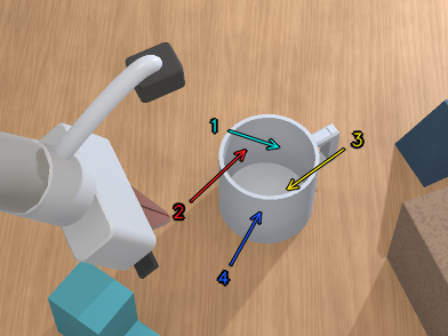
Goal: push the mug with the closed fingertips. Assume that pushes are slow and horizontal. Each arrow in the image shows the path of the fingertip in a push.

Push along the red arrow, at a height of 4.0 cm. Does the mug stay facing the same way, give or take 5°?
No.
